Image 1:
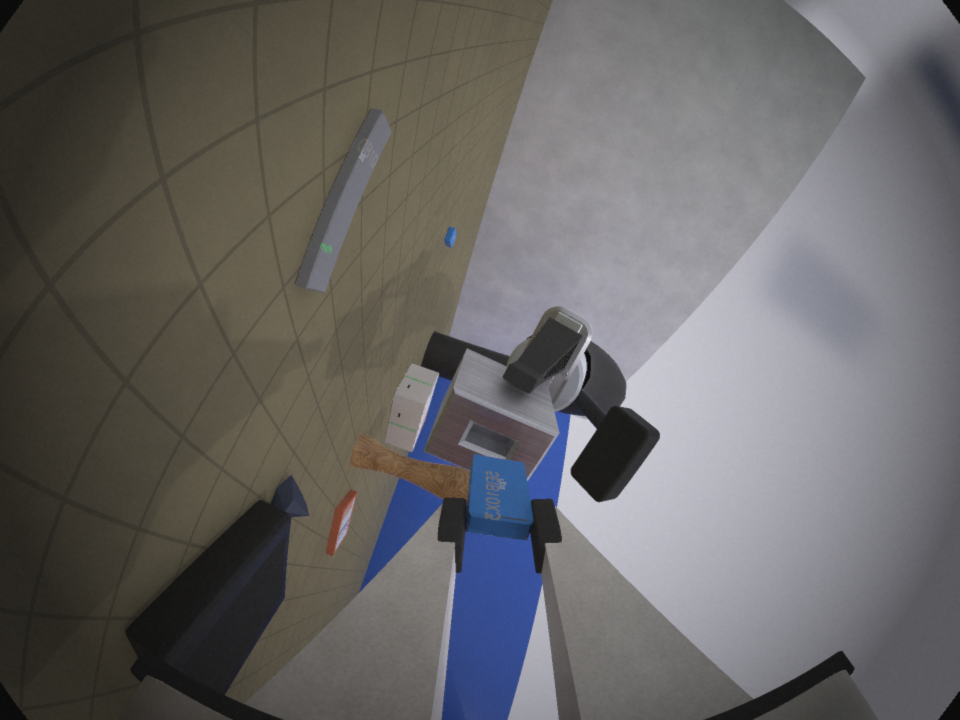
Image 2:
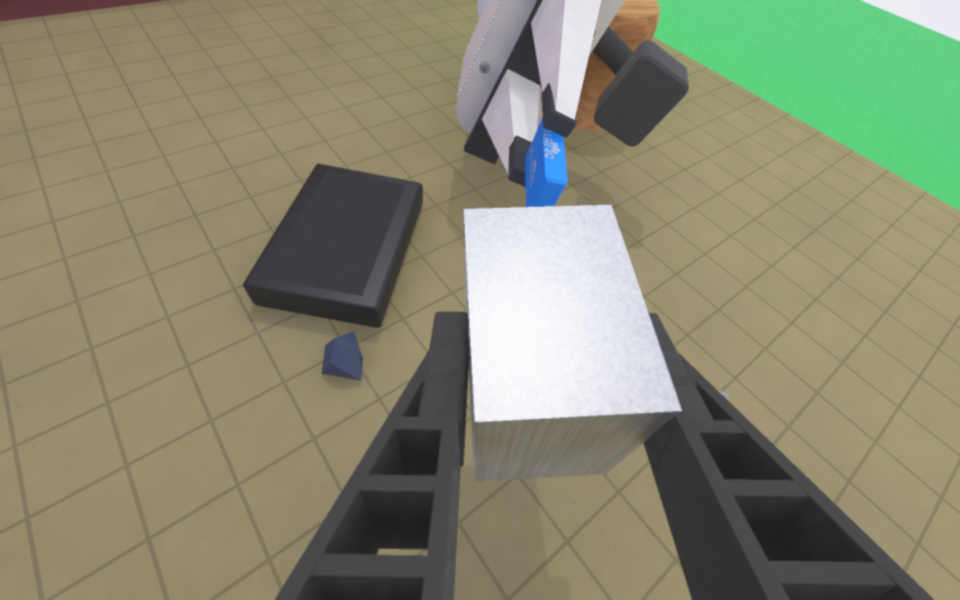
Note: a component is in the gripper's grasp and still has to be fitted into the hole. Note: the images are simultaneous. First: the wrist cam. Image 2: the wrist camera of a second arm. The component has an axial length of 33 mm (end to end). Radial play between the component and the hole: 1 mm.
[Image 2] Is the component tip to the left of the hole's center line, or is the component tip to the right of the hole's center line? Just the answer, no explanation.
right

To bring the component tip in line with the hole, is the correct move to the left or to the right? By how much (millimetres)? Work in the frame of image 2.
8 mm left

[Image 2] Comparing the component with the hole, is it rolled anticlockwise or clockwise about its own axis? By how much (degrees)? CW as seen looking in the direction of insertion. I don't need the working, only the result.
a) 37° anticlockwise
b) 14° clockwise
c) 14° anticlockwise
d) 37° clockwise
c

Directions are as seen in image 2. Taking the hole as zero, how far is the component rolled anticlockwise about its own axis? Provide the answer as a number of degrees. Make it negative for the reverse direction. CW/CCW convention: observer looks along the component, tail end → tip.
14

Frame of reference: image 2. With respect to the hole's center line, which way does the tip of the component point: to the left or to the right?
left

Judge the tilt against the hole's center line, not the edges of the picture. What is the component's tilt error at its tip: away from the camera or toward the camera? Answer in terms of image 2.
The tip is off by 2° toward the camera.

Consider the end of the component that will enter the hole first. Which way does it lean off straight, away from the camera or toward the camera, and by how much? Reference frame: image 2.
Toward the camera, 2°

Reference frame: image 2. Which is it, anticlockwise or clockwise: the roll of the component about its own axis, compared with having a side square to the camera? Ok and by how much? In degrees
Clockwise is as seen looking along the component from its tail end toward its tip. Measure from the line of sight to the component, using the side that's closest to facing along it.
24° anticlockwise

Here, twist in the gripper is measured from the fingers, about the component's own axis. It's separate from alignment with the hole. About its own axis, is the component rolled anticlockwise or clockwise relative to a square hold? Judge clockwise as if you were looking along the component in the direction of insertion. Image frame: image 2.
clockwise

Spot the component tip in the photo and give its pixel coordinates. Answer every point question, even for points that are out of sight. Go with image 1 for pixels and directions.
[496, 466]

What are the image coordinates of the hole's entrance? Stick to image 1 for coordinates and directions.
[489, 443]

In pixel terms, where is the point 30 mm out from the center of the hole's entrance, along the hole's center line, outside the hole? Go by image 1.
[485, 490]

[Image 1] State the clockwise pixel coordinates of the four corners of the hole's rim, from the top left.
[472, 425], [515, 443], [505, 459], [463, 442]

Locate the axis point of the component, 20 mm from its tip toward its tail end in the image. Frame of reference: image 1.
[498, 500]

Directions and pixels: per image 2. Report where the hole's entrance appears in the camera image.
[529, 267]

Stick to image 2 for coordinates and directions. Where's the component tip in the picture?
[545, 201]

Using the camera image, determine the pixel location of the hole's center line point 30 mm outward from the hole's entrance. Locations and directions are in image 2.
[517, 194]

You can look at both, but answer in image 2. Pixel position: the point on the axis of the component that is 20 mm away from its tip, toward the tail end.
[543, 161]

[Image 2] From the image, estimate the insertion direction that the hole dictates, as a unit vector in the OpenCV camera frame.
[0.06, 0.82, -0.57]

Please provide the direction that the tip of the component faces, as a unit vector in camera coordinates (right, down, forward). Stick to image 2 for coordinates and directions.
[-0.05, 0.82, -0.57]

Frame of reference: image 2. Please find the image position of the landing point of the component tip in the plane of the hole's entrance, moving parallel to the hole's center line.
[559, 266]

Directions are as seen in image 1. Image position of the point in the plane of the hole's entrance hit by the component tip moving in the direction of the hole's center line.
[498, 427]
